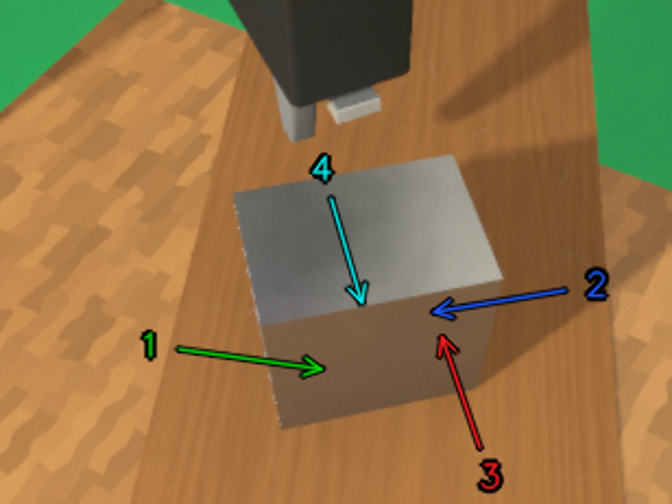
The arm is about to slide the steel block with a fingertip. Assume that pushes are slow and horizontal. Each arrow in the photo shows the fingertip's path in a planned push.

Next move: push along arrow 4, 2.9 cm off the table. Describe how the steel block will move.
It slides along with almost no turn.
